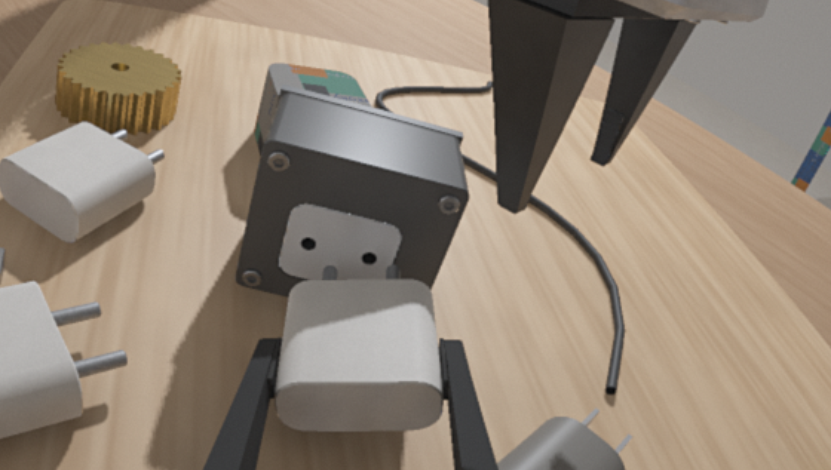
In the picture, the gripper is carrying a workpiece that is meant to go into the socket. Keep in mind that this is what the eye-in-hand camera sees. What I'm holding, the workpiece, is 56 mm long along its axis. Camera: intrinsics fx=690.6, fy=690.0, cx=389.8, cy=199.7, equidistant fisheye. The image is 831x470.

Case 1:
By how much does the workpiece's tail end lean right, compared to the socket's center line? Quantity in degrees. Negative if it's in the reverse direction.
+1
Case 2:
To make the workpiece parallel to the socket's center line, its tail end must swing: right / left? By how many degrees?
left, 1°
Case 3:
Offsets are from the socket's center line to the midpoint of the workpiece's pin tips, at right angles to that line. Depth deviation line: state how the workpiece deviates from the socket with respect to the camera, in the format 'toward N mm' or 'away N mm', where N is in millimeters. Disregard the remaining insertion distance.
away 4.4 mm
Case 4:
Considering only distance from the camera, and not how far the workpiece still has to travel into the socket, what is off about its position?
It is too far from the camera
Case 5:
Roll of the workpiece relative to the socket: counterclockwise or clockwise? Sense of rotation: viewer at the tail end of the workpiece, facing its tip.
counterclockwise
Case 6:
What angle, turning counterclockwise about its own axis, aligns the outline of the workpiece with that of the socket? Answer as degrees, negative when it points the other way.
-16
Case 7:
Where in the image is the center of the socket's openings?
[338, 251]
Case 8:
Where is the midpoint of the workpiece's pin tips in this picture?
[361, 269]
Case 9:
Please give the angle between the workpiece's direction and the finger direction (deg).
10°
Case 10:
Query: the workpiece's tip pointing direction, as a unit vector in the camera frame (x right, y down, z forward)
[-0.02, -0.52, 0.85]
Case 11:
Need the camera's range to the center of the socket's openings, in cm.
20.9 cm
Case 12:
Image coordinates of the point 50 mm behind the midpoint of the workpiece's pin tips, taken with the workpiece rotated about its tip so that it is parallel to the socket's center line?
[355, 391]
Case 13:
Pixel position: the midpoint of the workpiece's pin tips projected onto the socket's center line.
[338, 256]
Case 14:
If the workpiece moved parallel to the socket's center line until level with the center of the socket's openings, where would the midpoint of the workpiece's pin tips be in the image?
[362, 264]
